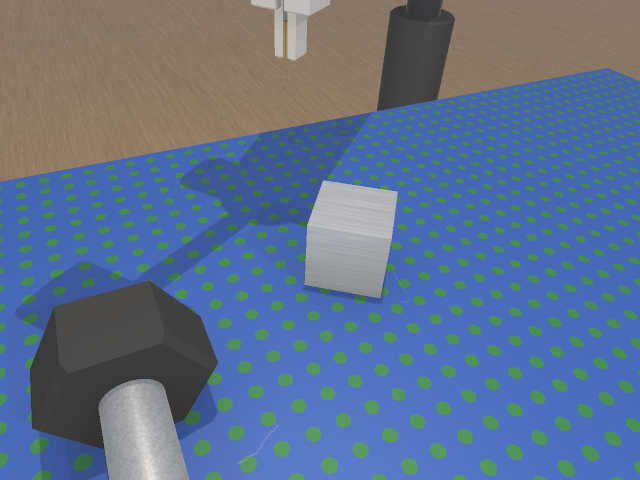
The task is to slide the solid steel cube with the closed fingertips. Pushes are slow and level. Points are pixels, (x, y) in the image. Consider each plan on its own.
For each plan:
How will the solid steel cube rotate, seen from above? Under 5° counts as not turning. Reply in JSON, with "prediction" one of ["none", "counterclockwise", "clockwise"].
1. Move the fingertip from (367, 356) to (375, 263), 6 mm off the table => {"prediction": "counterclockwise"}
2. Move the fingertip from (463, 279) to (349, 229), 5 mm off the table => {"prediction": "counterclockwise"}
